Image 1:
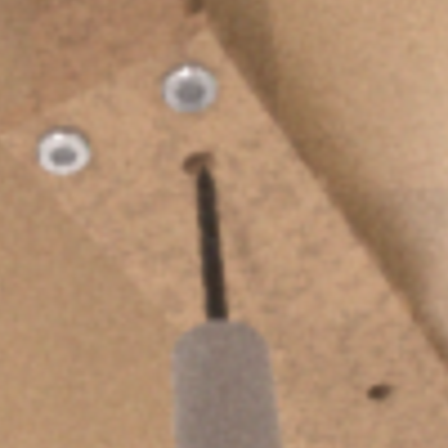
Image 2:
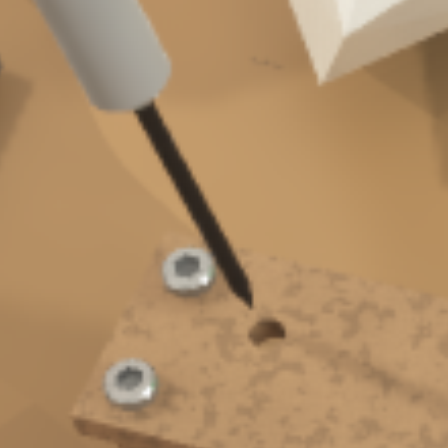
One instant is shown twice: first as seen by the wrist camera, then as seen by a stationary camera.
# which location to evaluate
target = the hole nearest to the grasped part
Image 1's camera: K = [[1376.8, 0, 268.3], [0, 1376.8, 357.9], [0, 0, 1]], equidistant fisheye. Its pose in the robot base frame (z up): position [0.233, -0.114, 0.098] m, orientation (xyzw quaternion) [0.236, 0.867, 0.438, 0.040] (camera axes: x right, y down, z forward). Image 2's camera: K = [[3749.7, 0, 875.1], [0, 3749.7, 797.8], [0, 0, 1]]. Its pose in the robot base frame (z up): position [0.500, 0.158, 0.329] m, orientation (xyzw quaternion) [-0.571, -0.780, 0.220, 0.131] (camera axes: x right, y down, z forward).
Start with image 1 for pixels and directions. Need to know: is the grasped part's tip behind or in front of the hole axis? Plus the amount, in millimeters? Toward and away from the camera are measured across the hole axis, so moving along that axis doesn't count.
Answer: 2.2 mm in front
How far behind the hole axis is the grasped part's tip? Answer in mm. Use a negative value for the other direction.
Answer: -2.2
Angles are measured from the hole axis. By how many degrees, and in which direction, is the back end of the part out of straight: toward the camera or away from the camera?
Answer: 13.2°, toward the camera
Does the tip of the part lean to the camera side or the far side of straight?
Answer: It leans to the far side, by 13.2°.
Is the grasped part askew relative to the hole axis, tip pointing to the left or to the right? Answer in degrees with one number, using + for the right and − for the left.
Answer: 1.9
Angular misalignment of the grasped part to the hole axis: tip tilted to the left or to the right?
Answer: right
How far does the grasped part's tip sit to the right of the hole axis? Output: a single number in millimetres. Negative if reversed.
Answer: 0.4
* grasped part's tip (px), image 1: (203,167)
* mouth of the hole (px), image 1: (199,165)
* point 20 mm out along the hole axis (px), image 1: (218,288)
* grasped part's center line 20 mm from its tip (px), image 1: (212,263)
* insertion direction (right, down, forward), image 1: [-0.14, -0.78, 0.61]
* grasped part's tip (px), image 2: (252,307)
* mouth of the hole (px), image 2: (267,333)
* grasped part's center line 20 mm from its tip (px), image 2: (186,186)
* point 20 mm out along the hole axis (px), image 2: (233,226)
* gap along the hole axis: 2.8 mm
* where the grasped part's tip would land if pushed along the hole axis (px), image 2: (256,321)
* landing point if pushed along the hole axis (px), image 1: (201,151)
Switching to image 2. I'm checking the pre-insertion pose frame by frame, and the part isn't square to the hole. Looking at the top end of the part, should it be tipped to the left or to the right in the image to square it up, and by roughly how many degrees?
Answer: To the right, about 8.4°
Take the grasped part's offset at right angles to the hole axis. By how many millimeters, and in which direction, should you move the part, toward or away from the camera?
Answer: 2.1 mm toward the camera
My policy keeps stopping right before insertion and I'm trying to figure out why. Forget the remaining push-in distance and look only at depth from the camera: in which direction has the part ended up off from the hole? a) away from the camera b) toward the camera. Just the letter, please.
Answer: a
